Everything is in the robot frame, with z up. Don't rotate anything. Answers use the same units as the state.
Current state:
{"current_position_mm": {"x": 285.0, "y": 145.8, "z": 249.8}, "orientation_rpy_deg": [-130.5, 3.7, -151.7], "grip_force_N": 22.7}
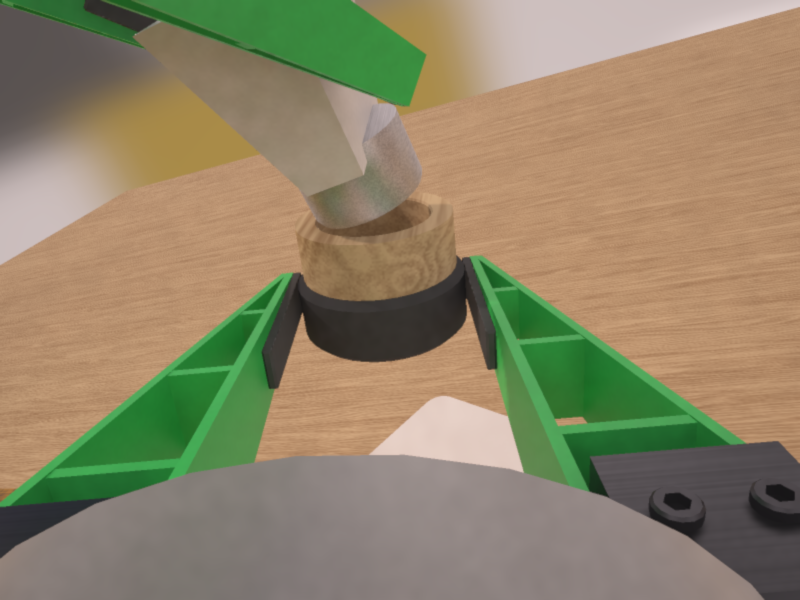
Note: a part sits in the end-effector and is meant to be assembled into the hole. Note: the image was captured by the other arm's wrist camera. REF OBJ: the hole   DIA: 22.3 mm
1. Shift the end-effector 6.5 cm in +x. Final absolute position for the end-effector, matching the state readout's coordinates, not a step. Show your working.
Now at {"x": 285.0, "y": 145.8, "z": 249.8}
Move by {"x": 65.0, "y": 0.0, "z": 0.0}
x: 285.0 + 65.0 = 350.0
y: 145.8 + 0.0 = 145.8
z: 249.8 + 0.0 = 249.8
Final answer: {"x": 350.0, "y": 145.8, "z": 249.8}

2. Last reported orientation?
[-130.5, 3.7, -151.7]
